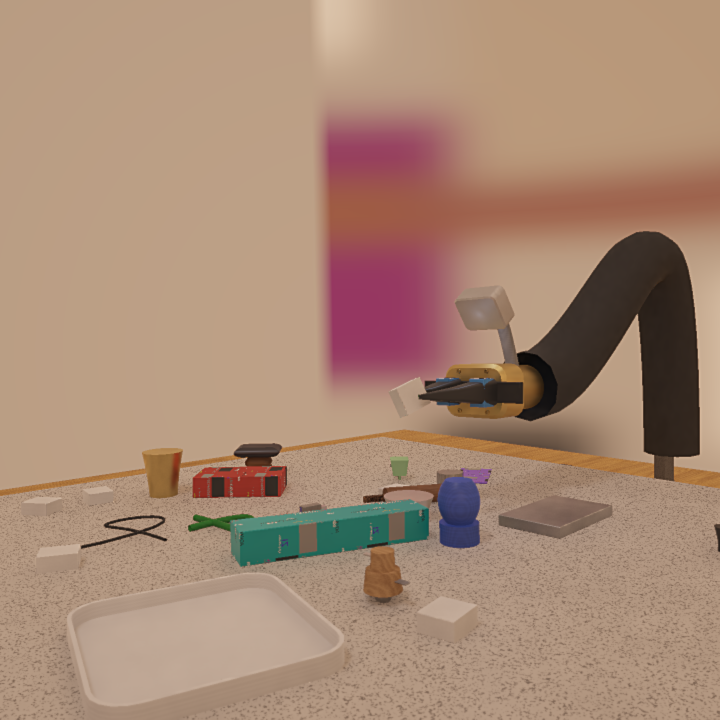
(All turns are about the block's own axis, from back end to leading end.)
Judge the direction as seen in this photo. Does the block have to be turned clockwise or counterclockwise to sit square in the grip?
clockwise

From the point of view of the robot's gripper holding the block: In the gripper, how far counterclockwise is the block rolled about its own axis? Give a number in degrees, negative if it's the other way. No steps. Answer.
-17
